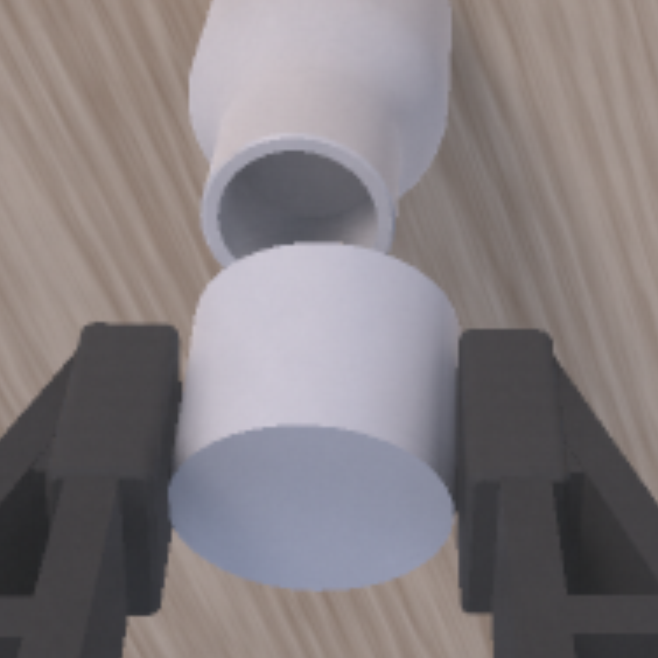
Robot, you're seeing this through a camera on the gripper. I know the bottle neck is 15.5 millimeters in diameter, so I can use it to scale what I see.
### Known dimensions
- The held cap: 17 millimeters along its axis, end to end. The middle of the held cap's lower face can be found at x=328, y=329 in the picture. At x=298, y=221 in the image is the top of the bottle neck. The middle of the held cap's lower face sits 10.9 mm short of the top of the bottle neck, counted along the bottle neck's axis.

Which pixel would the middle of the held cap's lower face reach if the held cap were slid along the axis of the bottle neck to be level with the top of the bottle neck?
x=338, y=256

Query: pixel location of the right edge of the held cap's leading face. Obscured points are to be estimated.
x=458, y=345

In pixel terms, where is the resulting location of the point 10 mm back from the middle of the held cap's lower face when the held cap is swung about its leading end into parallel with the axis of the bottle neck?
x=318, y=405

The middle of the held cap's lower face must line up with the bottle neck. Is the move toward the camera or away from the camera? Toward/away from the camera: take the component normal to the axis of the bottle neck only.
toward

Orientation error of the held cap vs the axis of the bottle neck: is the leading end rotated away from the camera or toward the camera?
toward

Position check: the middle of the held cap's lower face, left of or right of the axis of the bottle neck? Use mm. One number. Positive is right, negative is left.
3.6

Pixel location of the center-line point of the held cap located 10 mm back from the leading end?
x=318, y=433

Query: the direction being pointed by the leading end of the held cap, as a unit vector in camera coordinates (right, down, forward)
[-0.03, -0.74, 0.67]

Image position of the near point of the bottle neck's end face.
x=310, y=136

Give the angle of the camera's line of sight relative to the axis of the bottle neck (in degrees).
30.1°

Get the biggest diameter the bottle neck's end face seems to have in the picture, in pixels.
196 px

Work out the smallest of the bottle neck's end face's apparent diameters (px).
166 px

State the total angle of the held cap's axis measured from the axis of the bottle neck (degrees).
16.5°
